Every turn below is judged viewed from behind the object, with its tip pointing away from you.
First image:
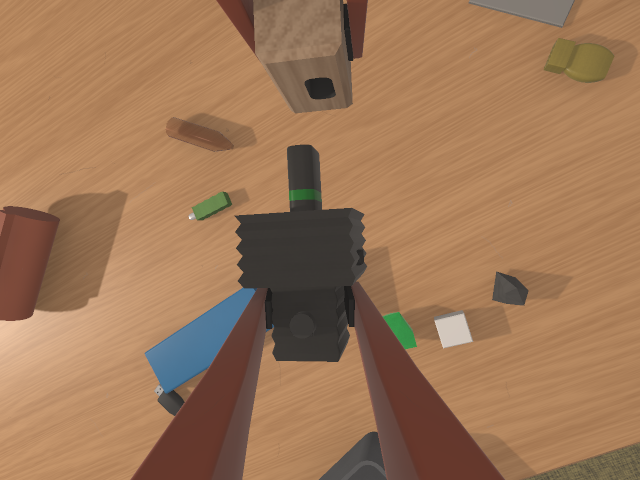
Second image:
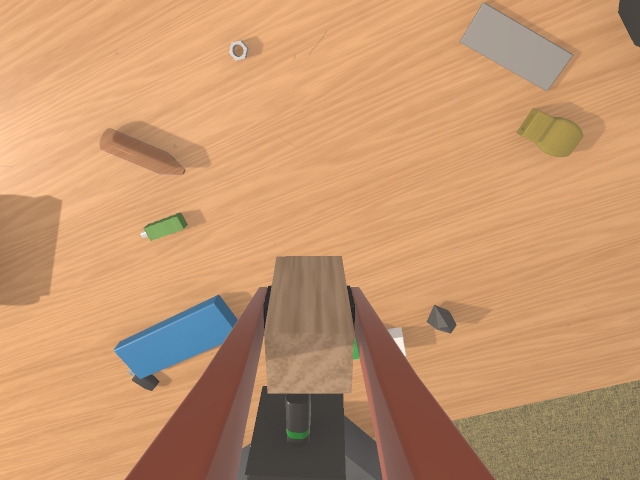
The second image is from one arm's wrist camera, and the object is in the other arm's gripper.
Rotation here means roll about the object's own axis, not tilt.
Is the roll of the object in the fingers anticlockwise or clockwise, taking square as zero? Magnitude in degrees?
anticlockwise, 12.8 degrees
